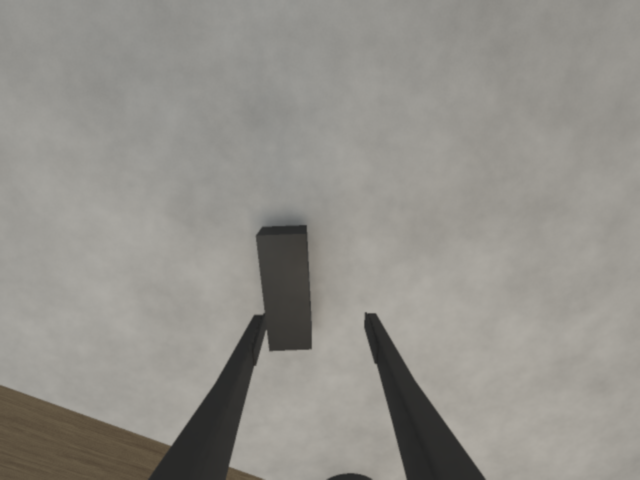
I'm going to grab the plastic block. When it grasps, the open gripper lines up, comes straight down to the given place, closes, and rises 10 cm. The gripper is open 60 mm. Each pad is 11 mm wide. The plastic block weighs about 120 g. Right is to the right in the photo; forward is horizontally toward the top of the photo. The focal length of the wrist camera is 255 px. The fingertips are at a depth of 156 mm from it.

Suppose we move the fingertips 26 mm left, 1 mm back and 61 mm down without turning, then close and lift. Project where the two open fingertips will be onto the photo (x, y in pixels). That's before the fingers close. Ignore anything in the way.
[247, 277] and [319, 277]

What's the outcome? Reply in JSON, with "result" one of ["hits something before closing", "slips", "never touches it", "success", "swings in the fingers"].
{"result": "never touches it"}

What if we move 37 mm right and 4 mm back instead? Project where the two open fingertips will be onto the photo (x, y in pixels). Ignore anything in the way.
[326, 325] and [422, 324]

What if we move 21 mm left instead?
[231, 321] and [329, 319]

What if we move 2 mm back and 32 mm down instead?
[274, 296] and [355, 295]
